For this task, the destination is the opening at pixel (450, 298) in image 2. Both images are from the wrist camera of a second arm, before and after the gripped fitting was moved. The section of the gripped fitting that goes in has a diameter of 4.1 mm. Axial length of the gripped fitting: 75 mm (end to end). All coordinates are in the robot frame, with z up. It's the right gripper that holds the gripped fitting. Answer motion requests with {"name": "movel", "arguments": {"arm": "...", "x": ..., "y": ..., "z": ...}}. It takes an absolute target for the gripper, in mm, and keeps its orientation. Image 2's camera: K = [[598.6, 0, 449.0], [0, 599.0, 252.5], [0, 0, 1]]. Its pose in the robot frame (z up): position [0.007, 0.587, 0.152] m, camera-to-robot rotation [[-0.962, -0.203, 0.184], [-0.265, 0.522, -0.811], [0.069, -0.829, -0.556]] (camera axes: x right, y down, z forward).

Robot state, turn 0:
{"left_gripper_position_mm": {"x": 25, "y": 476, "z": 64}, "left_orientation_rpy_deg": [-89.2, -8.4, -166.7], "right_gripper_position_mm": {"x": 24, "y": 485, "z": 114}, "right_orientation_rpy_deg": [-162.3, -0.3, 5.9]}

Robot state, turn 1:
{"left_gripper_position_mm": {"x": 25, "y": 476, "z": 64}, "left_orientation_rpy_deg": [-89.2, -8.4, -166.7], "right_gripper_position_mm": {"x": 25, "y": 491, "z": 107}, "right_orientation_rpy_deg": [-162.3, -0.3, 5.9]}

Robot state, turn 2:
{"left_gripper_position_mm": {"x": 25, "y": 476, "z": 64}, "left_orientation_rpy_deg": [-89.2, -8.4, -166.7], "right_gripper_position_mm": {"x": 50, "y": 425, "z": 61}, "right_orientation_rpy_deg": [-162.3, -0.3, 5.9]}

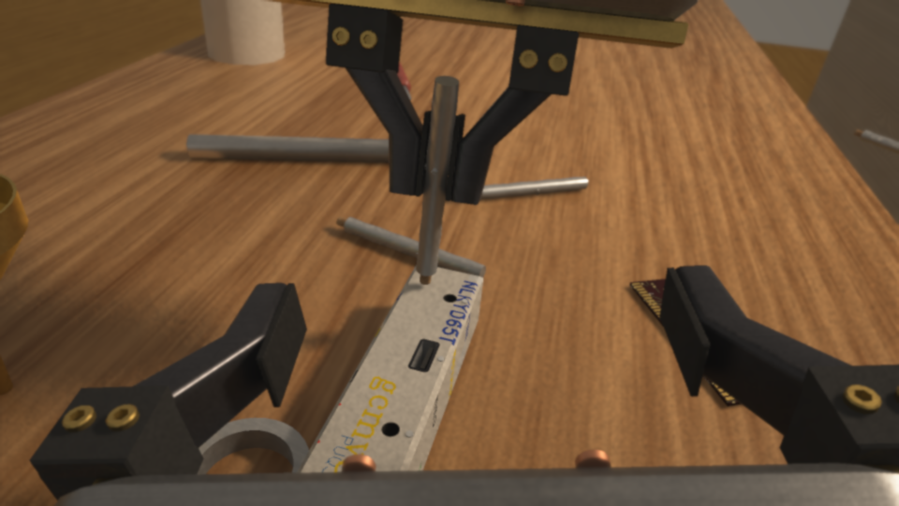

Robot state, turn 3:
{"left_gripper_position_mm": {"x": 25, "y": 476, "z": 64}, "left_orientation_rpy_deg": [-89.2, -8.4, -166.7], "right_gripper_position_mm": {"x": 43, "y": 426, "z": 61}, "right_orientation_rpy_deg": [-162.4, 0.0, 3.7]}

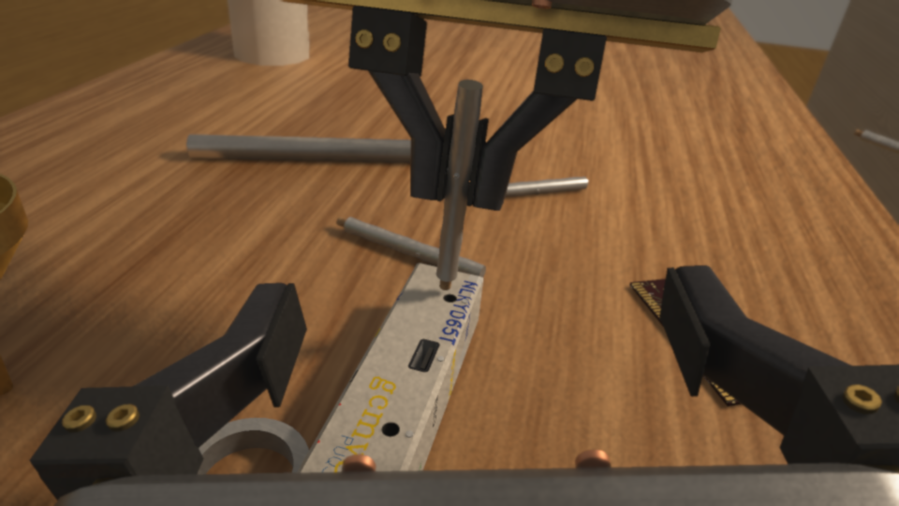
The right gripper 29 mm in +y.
{"name": "movel", "arguments": {"arm": "right", "x": 43, "y": 455, "z": 61}}
